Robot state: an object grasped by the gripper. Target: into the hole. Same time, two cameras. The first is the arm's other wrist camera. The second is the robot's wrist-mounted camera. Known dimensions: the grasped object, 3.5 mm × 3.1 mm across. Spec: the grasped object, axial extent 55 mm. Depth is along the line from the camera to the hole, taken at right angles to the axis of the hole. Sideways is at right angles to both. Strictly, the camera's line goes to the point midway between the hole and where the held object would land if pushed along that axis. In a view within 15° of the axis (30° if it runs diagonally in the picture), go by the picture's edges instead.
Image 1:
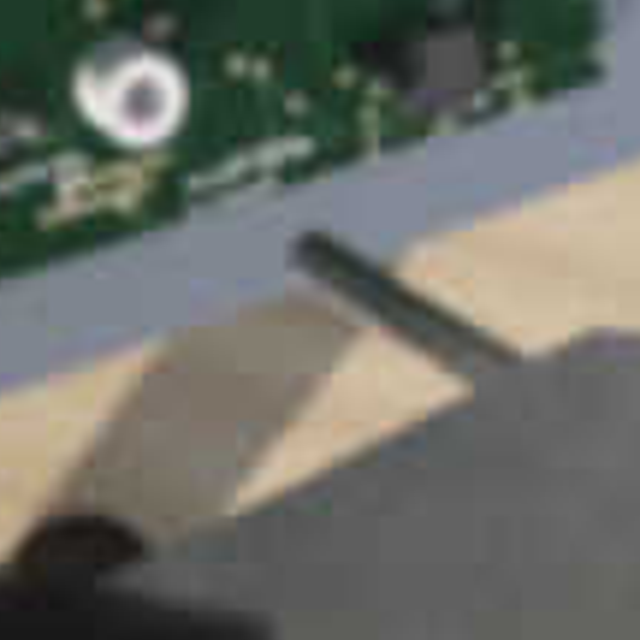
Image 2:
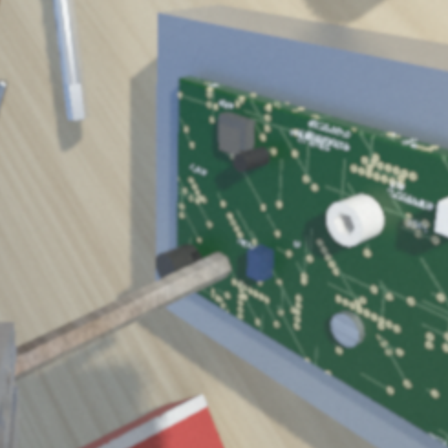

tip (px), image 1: (308,253)
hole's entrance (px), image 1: (143,101)
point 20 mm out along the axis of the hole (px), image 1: (259,196)
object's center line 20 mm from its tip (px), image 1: (475,358)
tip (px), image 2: (223,263)
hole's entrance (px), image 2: (344,224)
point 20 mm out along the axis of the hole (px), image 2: (256,259)
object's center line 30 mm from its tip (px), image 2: (36,354)
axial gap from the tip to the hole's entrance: 27 mm
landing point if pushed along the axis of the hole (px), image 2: (345,215)
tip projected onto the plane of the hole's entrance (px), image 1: (145,120)
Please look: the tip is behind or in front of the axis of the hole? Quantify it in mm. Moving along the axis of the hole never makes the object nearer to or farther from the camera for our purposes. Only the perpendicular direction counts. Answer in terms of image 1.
behind, 1 mm
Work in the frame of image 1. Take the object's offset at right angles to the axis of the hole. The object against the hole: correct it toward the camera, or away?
toward the camera
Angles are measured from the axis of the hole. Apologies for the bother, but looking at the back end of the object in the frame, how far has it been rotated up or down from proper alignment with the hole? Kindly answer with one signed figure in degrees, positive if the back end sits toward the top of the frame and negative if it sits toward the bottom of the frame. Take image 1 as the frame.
+3°
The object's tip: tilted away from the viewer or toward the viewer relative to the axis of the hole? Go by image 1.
away
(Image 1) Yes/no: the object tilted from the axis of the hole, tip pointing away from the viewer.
yes
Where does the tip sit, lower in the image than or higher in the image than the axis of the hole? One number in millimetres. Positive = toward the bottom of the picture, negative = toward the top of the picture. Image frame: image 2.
-1
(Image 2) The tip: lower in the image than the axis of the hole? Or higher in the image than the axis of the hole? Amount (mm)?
higher, 1 mm
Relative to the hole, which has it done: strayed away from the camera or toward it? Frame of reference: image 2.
toward
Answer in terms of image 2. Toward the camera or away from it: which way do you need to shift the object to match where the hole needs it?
Away
